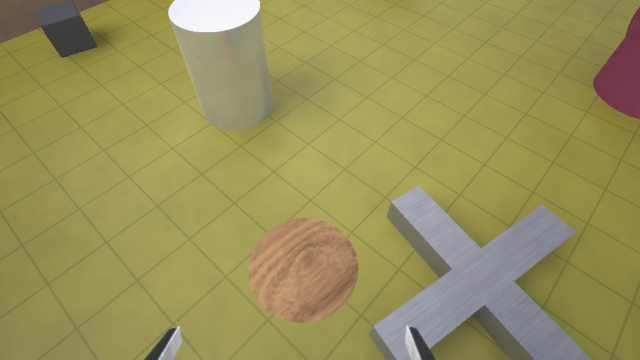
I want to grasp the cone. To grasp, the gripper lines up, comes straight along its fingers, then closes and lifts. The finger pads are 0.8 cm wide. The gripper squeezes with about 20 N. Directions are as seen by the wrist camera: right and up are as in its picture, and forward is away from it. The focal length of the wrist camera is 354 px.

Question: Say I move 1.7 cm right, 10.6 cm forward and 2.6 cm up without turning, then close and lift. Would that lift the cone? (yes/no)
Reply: no

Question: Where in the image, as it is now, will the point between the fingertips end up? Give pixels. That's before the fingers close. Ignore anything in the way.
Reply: (328, 230)

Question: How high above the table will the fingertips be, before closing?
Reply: 1.2 cm

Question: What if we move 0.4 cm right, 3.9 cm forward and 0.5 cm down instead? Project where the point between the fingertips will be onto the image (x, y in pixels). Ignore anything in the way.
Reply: (306, 311)

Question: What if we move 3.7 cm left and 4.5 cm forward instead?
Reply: (228, 297)

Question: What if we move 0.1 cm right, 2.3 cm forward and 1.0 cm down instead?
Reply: (299, 334)

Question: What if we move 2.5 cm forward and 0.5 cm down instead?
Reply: (297, 321)
